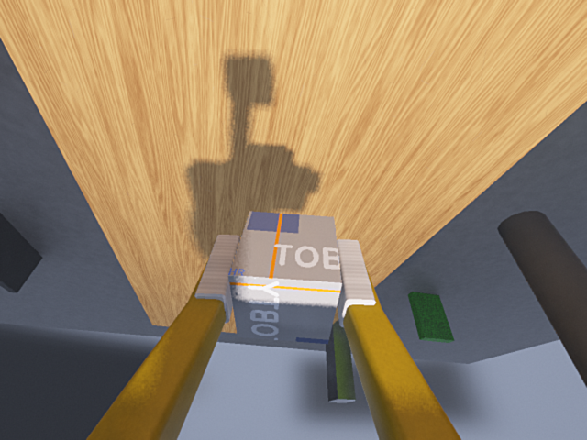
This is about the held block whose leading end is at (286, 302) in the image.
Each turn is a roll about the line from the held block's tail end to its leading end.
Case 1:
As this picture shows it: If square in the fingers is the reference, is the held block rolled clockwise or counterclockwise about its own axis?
clockwise
